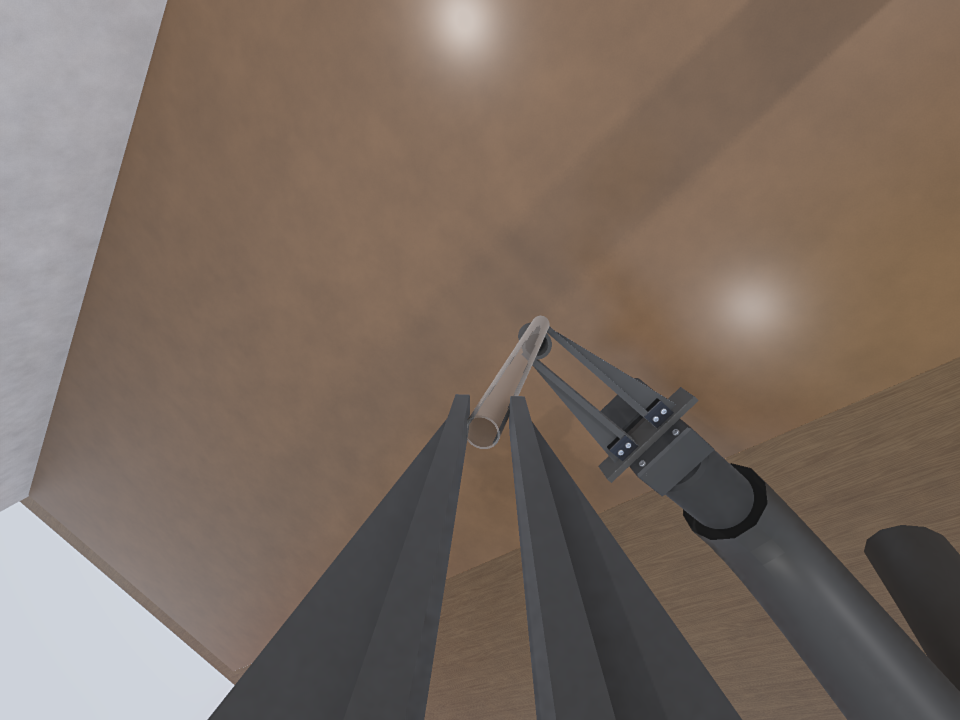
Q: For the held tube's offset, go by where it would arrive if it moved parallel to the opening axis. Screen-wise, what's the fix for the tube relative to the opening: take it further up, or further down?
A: Take it further down on the screen.

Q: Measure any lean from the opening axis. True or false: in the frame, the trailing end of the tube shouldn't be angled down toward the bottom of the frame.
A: True

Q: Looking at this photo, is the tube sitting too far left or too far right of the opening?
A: It's sitting too far right.

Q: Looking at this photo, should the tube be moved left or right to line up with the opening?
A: It should be moved left.

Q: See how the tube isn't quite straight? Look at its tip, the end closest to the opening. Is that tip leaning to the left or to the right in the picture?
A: Right
